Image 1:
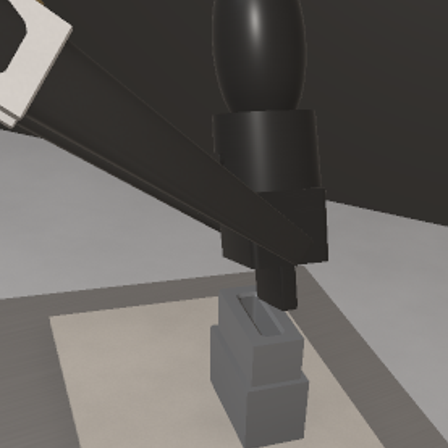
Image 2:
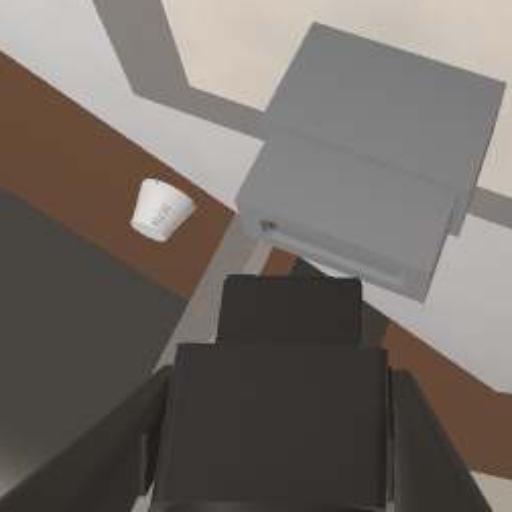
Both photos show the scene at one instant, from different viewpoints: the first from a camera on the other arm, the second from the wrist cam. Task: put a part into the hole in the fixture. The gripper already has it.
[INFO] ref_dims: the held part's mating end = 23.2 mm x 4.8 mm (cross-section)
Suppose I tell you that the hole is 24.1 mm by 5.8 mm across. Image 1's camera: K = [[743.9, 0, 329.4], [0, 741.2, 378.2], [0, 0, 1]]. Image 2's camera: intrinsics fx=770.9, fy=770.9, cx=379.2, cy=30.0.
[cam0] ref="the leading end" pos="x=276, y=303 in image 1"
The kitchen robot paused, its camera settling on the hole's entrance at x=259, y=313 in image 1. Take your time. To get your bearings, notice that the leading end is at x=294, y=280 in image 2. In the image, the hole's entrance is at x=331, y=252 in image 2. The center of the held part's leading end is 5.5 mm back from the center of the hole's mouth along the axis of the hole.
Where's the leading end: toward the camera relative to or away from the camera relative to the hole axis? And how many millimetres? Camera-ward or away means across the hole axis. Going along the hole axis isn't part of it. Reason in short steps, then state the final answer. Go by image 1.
Image 1: leading end at x=276, y=303, hole at x=259, y=313
Image 2: leading end at x=294, y=280, hole at x=331, y=252
Let g be the gap along the axis, d the offset away from image 1's camera, and s the offset to the right in image 1
s ≈ 4.9 mm
In image 1 it looks 3.1 mm out along the axis: 0.86 g + 0.52 d - 0.01 s = 3.1
In image 2 it looks -3.9 mm across the axis (right is positive): 0.98 d - 0.2 s = -3.9
Solving: g = 5.5 mm, d = -3.0 mm
=> toward, 3.0 mm
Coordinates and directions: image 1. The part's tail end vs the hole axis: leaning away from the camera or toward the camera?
away
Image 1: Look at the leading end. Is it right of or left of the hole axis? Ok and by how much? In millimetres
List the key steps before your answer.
Leading end at x=276, y=303, hole at x=259, y=313
Gap along the axis ≈ 5.5 mm
Pushed straight in, it lands at x=275, y=319
Its miss has a component of 16.1 px right
Scale that way ≈ 3.32 px/mm
Offset = 16.1 / 3.32 = 4.8 mm
=> right, 4.8 mm
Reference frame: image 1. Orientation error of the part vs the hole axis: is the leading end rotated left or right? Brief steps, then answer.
Leading end at x=276, y=303
50 mm back along its center line: x=264, y=126
If it were straight, that would be at x=287, y=135
The difference has a component of 23.7 px left
At about 3.77 px/mm, that's 23.7 / 3.77 = 6.3 mm
Its tail end leans asin(6.3 / 50) = 7° that way, so its leading end points right
=> right
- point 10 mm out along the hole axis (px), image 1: x=261, y=284
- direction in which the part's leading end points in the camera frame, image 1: [0.04, 0.95, 0.31]
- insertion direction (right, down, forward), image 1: [-0.10, 0.81, 0.58]
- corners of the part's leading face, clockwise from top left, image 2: x=227, y=274, x=359, y=277, x=359, y=286, x=231, y=283
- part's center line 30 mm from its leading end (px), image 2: x=277, y=485
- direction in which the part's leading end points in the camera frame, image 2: [0.02, -0.80, 0.60]
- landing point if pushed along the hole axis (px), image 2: x=307, y=251
